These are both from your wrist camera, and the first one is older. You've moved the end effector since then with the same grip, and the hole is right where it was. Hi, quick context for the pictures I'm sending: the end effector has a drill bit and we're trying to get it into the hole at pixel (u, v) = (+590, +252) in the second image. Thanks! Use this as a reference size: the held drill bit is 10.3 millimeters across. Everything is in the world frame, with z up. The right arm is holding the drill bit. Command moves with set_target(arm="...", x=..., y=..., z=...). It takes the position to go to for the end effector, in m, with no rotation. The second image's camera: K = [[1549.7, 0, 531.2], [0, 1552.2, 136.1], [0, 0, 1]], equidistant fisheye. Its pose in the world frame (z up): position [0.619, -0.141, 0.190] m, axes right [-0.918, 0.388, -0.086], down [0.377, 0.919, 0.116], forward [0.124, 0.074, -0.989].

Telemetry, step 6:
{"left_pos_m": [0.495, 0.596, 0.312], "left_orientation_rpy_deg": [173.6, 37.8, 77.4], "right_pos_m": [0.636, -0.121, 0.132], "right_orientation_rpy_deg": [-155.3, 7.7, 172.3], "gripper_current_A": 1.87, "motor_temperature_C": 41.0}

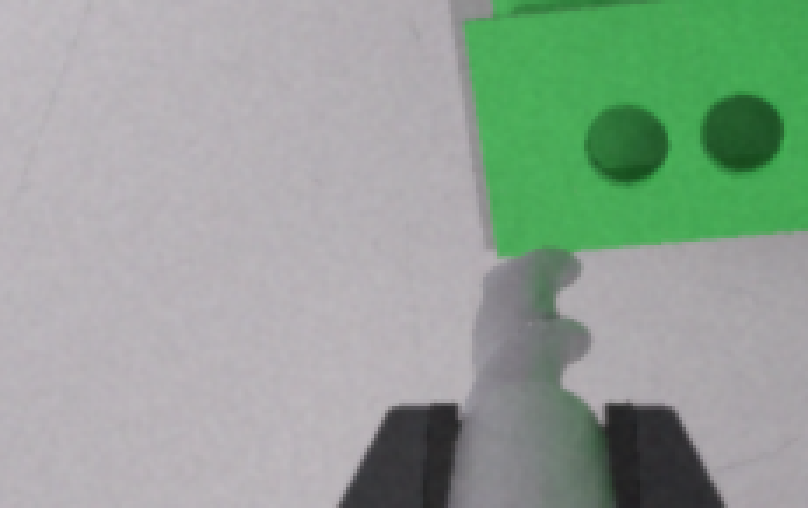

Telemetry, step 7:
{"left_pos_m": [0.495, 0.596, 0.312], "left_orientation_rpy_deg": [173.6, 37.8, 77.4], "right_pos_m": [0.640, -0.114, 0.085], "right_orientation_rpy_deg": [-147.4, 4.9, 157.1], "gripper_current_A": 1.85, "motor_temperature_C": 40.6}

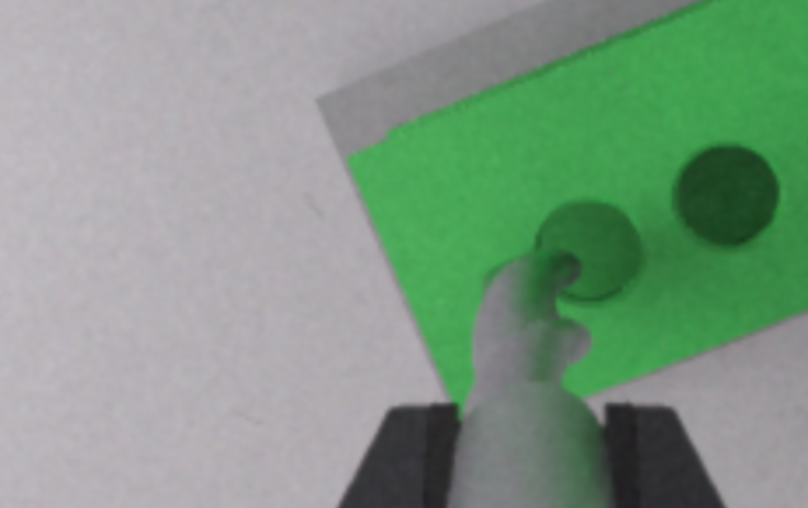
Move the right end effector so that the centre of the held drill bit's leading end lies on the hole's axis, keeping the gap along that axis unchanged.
set_target(arm="right", x=0.634, y=-0.113, z=0.085)

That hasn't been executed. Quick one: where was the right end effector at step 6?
[0.636, -0.121, 0.132]
